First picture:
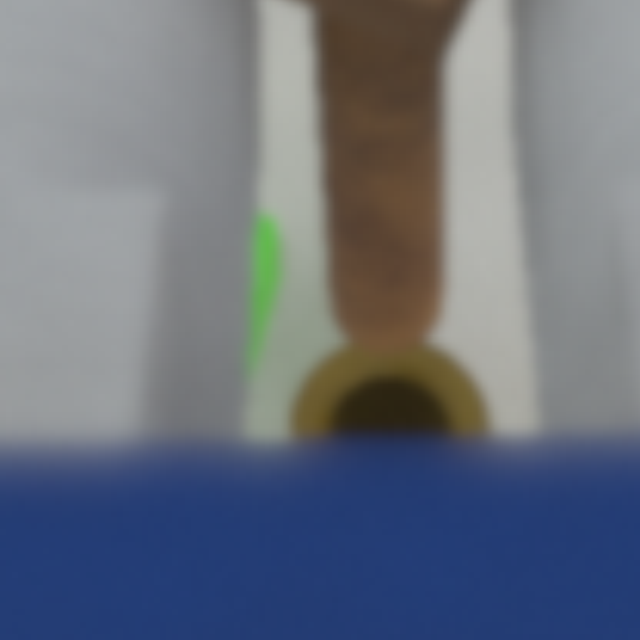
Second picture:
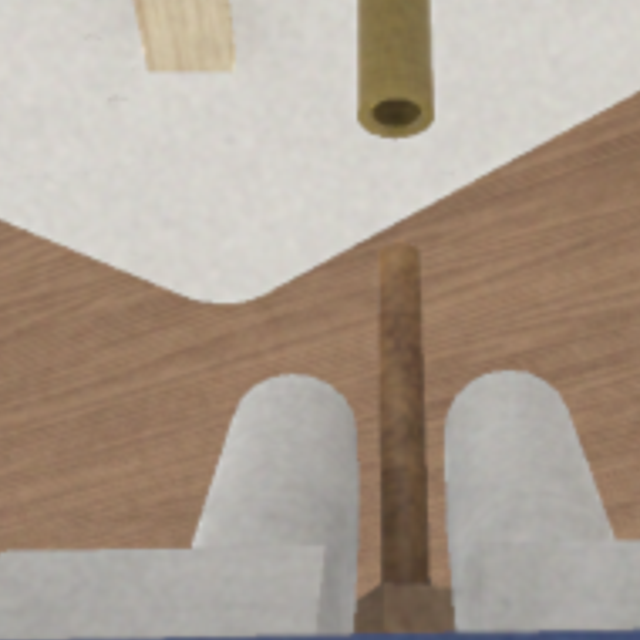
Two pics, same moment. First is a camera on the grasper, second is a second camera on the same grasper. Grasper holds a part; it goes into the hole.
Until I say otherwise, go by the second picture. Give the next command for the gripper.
It's lined up and straight, so guide it straight in.
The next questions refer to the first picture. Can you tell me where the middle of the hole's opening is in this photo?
[389, 433]
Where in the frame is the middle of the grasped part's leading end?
[386, 304]
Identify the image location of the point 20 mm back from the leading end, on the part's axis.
[382, 129]
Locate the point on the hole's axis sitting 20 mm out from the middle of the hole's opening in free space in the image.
[386, 287]
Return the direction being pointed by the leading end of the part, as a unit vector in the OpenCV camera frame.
[0.01, 0.53, 0.85]
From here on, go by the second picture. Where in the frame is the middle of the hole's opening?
[396, 116]
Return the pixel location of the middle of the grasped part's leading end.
[398, 248]
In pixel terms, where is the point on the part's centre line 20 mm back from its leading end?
[402, 409]
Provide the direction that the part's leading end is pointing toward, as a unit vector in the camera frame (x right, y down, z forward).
[-0.02, -0.86, 0.51]
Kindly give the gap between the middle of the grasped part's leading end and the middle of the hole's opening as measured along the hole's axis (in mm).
18.8 mm
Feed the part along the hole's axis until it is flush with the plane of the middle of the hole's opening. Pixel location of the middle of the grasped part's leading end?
[396, 114]
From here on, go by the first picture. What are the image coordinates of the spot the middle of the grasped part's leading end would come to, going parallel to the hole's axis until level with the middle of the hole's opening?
[389, 440]
